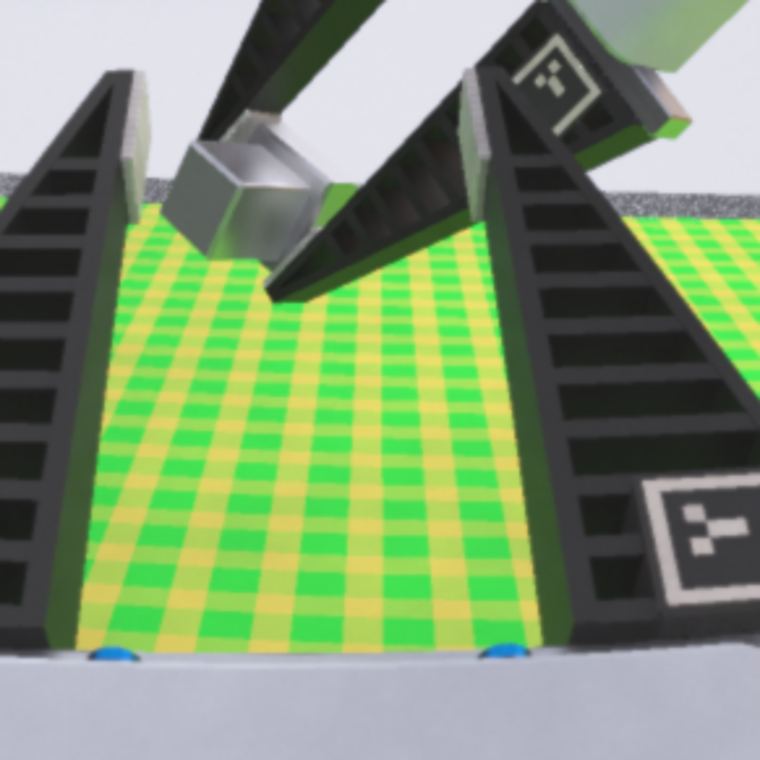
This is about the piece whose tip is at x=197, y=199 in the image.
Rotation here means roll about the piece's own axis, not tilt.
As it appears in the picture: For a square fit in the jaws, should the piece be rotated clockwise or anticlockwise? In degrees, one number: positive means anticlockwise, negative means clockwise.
-19
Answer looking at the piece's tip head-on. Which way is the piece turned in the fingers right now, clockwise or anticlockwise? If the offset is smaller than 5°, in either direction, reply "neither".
Anticlockwise
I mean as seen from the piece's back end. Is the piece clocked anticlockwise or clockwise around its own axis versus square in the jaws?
Clockwise
